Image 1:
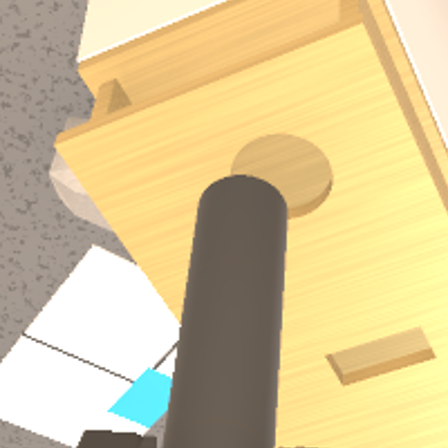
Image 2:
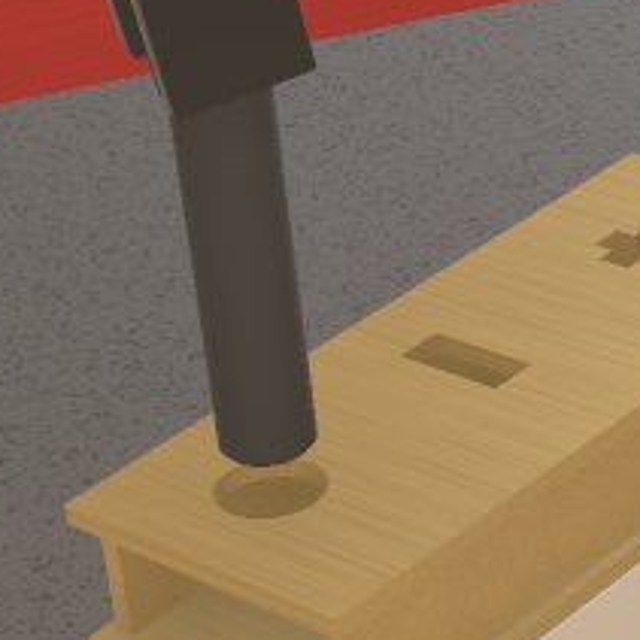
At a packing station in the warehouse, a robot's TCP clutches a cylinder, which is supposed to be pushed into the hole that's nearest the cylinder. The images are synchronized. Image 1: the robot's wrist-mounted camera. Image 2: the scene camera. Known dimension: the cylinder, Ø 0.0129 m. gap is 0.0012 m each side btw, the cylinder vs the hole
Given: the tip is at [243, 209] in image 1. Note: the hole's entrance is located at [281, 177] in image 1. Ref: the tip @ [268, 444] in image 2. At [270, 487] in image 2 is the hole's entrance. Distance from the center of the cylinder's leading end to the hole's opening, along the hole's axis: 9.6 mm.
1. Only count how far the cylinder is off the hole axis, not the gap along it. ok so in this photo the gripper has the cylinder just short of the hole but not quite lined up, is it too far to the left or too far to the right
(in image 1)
too far to the left
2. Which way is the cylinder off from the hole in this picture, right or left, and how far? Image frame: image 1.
Left, 5.2 mm
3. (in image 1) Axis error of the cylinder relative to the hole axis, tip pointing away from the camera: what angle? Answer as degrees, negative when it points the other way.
0.0
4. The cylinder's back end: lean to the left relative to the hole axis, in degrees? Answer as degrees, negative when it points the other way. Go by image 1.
0.0
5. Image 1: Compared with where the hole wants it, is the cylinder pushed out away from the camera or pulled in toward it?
Pulled in
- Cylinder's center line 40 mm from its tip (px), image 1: [222, 409]
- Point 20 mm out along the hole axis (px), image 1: [276, 261]
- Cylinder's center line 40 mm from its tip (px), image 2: [229, 161]
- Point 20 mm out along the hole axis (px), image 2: [252, 354]
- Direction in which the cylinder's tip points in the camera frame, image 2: [0.10, 0.85, 0.52]
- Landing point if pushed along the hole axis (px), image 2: [277, 507]
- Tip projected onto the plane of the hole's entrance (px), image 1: [247, 170]
